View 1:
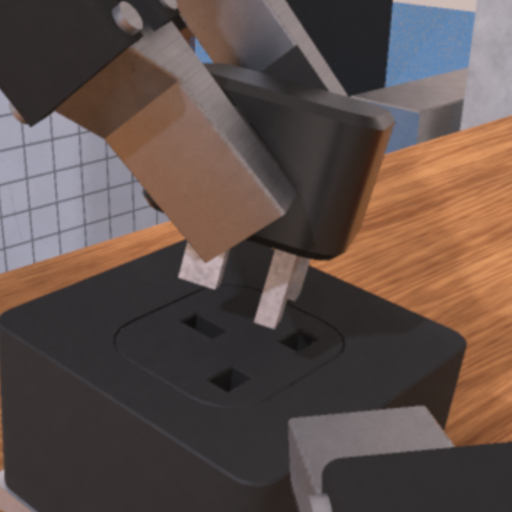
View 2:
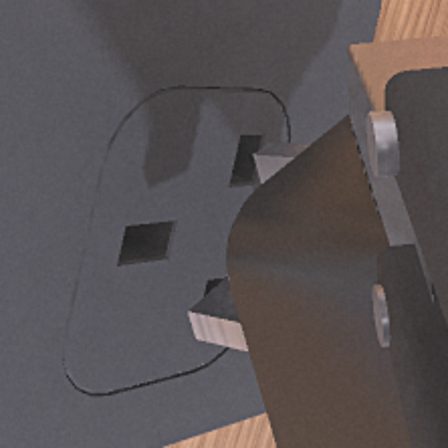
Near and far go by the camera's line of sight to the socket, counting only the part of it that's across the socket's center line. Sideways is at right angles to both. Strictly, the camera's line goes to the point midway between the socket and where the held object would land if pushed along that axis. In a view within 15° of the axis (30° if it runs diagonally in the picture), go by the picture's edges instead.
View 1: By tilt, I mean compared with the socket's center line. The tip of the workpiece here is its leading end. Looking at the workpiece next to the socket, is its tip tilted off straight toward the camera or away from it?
Its tip is tilted off toward the camera.
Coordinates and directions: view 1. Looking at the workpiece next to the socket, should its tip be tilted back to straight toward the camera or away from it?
Its tip should be tilted back away from the camera.
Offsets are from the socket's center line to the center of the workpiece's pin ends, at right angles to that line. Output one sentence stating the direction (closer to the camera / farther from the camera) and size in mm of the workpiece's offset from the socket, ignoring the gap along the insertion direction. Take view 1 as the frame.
The workpiece is 1 mm closer to the camera.
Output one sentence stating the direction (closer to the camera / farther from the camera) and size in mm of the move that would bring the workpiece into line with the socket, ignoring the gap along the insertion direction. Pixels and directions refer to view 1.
Move it 1 mm farther from the camera.
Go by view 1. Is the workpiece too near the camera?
Yes
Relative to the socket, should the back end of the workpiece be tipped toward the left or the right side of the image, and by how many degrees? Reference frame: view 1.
Toward the left side, 9 degrees
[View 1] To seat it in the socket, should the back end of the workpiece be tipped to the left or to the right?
left
